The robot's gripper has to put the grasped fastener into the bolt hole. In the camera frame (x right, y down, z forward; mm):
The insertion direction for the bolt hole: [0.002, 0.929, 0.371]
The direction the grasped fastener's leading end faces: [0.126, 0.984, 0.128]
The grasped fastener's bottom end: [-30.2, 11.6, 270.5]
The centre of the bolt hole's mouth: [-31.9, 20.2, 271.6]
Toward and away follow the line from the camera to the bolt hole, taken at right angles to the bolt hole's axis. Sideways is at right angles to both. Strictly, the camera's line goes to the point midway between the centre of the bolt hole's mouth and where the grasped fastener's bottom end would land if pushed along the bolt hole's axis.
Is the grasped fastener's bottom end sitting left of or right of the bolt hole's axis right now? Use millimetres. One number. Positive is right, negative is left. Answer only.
2.0

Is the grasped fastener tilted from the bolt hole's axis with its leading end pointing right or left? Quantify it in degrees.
Right, 5°

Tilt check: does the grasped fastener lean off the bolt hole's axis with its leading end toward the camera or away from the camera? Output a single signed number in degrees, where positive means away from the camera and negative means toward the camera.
-15

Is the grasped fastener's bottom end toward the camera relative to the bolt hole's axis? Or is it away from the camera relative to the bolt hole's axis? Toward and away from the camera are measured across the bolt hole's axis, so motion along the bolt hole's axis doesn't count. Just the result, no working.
Away
